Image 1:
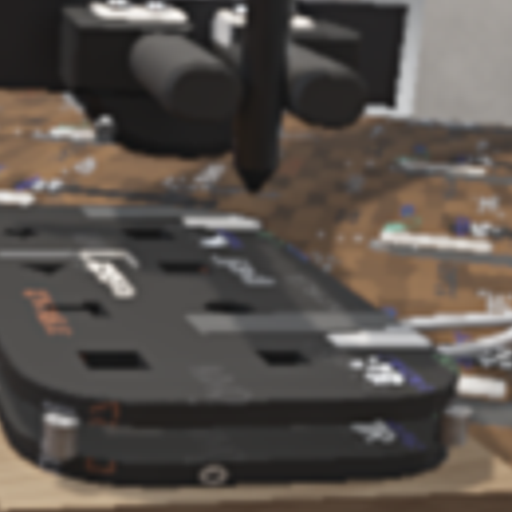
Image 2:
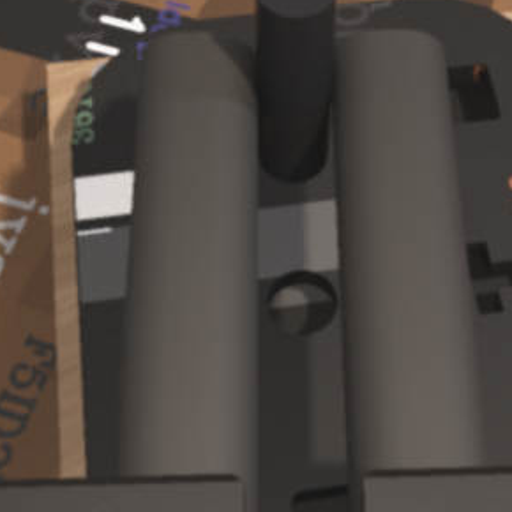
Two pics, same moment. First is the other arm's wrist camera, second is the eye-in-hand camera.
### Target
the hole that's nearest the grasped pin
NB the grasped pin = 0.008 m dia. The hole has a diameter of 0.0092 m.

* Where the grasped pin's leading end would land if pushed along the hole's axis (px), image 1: (241, 317)
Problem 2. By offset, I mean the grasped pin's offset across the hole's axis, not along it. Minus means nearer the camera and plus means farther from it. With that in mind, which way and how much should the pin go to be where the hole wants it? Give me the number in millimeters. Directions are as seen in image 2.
-5.9 mm
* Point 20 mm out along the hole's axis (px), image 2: (303, 227)
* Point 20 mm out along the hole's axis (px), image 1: (239, 195)
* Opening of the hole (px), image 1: (229, 308)
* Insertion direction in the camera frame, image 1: [-0.06, 0.94, 0.34]
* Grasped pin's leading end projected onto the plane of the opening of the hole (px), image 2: (292, 260)
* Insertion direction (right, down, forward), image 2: [-0.02, 0.58, 0.81]
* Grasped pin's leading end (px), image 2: (292, 177)
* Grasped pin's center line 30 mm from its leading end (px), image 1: (269, 8)
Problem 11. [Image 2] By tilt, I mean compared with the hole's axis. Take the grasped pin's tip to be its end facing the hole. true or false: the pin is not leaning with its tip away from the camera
true
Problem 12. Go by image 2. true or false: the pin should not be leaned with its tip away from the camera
false
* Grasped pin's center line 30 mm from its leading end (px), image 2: (295, 11)
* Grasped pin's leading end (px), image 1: (252, 193)
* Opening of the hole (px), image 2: (302, 301)
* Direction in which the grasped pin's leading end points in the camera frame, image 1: [-0.05, 0.92, 0.38]
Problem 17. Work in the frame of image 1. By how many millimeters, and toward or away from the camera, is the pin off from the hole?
5.6 mm toward the camera.
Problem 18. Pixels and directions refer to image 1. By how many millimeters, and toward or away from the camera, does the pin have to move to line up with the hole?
5.6 mm away from the camera.
